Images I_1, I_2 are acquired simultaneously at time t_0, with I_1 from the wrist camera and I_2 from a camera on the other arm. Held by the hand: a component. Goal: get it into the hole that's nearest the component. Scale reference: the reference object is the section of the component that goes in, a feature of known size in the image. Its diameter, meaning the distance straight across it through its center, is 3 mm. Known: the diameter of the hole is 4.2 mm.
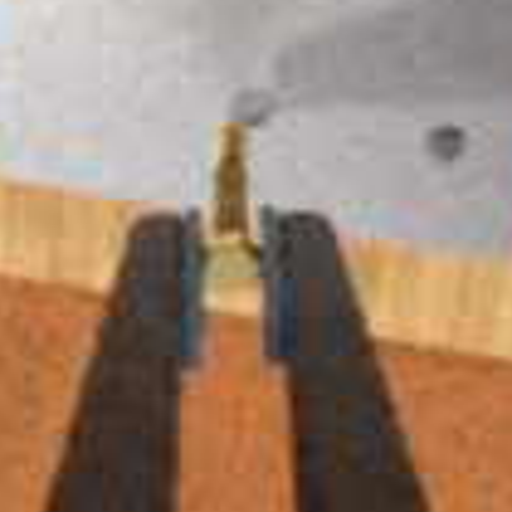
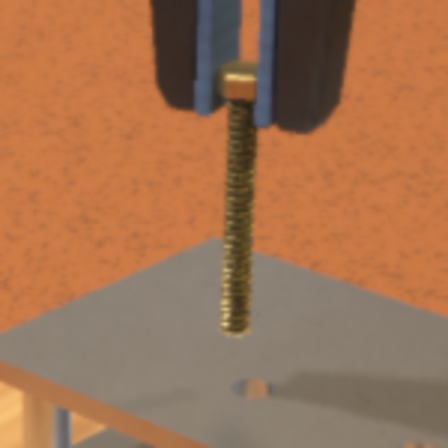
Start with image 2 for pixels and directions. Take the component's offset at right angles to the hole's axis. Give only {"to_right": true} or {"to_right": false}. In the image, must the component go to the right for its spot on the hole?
{"to_right": true}
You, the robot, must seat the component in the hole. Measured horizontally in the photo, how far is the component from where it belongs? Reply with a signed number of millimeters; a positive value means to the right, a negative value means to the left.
-1.9 mm
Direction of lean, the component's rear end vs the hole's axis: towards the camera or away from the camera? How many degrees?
0°
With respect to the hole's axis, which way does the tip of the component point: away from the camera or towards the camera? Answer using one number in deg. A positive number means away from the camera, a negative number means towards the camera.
0
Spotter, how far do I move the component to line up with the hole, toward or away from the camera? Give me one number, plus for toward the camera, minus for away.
+0.9 mm
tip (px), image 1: (230, 134)
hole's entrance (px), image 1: (251, 108)
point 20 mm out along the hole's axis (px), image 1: (255, 204)
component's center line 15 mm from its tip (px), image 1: (231, 209)
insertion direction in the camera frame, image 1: [-0.02, -0.50, 0.87]
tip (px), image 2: (234, 330)
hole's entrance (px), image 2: (252, 388)
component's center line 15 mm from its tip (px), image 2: (240, 182)
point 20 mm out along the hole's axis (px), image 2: (260, 193)
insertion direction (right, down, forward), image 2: [0.01, 0.88, 0.48]
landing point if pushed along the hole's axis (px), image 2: (232, 384)
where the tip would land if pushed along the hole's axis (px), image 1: (229, 109)
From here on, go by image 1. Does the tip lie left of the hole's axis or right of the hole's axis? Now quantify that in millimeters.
2.1 mm left
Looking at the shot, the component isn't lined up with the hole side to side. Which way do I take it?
Right
